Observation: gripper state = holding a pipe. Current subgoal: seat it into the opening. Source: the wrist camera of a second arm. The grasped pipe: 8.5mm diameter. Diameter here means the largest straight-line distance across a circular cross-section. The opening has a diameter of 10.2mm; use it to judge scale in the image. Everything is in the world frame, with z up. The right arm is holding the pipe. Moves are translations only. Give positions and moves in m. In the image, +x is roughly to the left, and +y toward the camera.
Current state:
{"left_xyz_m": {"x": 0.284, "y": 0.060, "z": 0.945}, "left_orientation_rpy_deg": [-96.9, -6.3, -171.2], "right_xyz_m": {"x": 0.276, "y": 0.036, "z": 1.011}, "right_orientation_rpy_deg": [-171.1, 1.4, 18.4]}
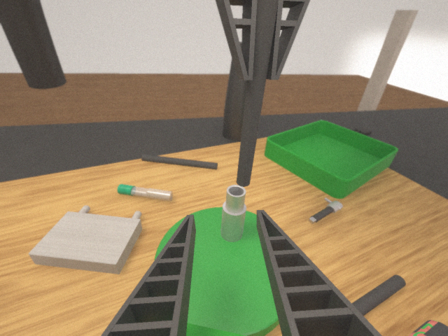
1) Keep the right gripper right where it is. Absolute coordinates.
{"x": 0.276, "y": 0.036, "z": 1.011}

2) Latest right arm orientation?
[-171.1, 1.4, 18.4]
